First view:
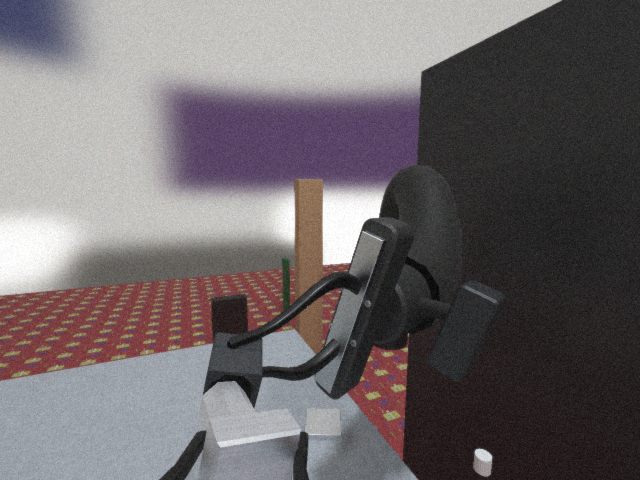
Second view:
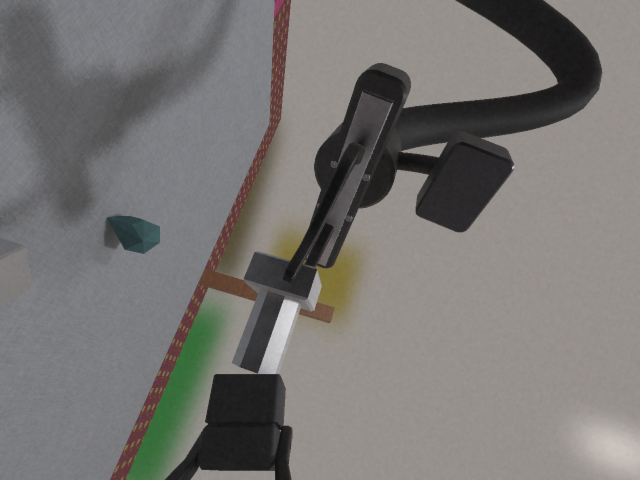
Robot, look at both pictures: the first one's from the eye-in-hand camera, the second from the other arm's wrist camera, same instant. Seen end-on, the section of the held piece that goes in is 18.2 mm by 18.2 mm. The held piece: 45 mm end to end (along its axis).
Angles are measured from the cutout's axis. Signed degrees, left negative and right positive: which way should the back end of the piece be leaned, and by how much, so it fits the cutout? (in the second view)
-14°

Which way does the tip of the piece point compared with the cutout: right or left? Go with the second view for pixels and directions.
Left

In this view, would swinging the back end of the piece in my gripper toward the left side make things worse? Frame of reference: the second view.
No

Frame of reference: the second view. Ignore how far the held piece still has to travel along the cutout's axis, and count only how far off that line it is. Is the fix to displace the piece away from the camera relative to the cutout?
No

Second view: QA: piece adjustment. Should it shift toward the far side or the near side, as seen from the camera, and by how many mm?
Near side, 3 mm

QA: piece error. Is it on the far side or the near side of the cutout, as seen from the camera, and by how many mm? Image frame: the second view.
Far side, 3 mm

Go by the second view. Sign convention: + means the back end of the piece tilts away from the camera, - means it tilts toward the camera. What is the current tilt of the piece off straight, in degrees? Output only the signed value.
-19

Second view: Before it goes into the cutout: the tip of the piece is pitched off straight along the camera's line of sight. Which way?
Away from the lens

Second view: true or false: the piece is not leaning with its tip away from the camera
false
